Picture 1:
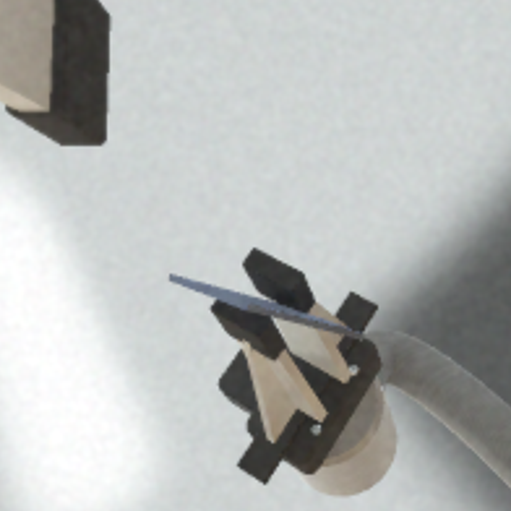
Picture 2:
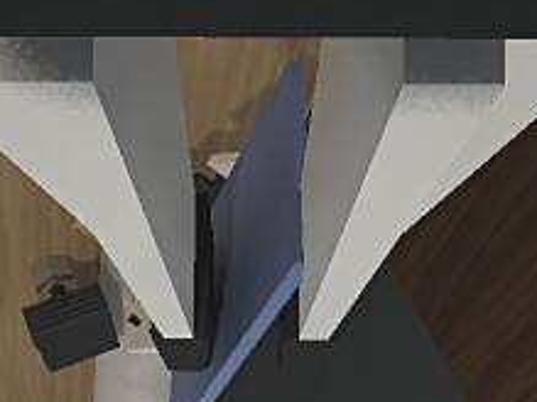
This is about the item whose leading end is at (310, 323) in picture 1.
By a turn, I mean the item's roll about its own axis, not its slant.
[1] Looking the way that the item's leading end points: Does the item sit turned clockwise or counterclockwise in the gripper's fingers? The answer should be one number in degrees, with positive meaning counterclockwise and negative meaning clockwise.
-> -23
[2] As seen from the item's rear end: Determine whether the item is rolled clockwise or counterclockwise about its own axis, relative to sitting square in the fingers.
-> clockwise
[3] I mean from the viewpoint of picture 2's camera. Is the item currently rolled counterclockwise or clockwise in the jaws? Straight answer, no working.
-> clockwise
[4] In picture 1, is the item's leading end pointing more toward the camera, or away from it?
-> toward
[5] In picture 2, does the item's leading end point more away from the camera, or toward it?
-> away
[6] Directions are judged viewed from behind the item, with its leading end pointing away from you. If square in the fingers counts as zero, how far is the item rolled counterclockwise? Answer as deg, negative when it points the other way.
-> -23
